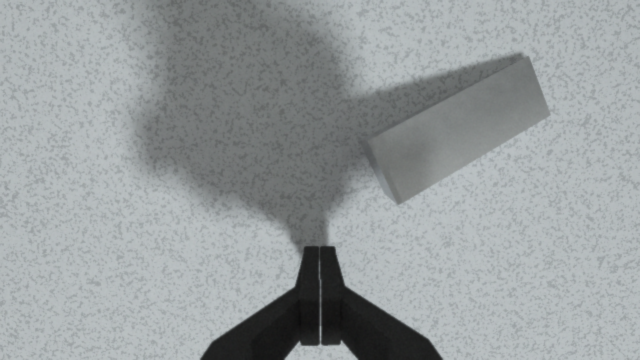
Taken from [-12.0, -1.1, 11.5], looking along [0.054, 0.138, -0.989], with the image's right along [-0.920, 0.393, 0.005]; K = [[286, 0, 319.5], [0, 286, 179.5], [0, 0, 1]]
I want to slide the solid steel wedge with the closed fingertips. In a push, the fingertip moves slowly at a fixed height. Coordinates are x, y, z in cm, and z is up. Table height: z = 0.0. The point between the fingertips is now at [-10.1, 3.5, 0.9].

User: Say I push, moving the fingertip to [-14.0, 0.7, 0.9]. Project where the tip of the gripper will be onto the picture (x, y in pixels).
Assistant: [388, 159]

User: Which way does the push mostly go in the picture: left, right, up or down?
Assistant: up

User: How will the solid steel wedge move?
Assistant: It slides, and turns clockwise by about 10° (seen from above).

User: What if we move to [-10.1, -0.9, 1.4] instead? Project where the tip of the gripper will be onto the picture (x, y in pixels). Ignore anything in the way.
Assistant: [271, 164]
